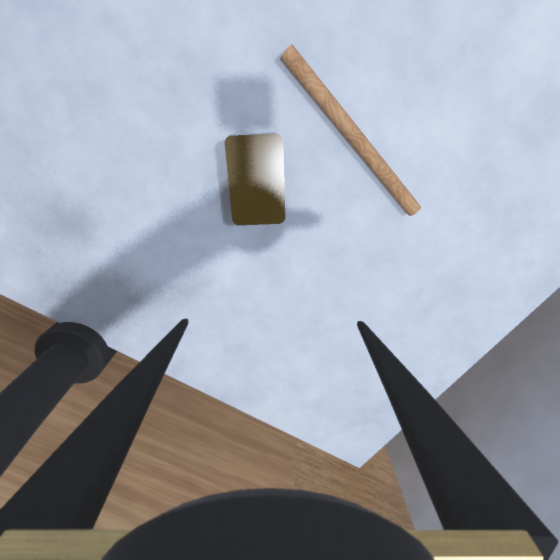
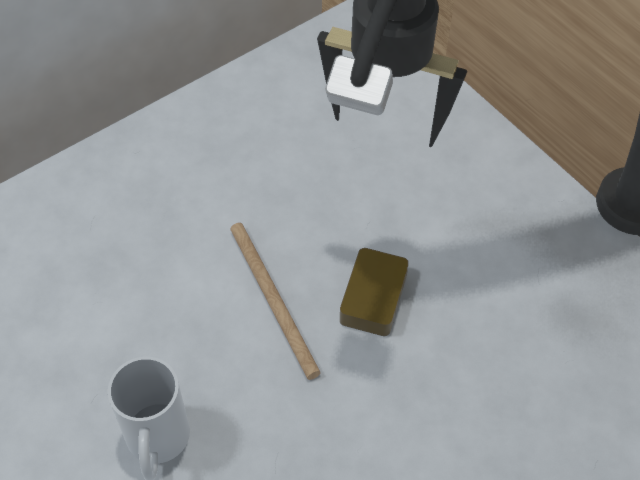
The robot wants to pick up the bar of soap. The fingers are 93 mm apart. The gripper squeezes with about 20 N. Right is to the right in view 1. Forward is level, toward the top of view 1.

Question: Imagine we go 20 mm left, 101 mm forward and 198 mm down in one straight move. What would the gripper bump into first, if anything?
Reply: Nothing
